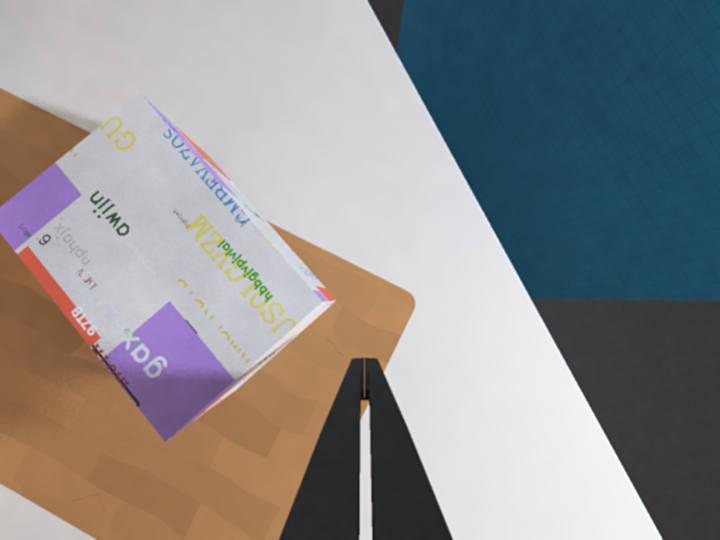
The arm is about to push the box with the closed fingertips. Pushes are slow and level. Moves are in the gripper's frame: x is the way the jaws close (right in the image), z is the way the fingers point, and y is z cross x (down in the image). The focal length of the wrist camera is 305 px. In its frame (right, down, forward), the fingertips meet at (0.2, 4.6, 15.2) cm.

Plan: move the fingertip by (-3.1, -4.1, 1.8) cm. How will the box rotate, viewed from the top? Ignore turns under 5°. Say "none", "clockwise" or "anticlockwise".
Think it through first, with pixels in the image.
The push goes from (364, 362) to (303, 273).
In the image, it goes mostly up.
The center of mass is at (193, 266). Projected to the push's height, it's at (182, 264).
The push's line passes right of the center of mass.
Pushing up, right of the center of mass, turns it counterclockwise.
Answer: anticlockwise
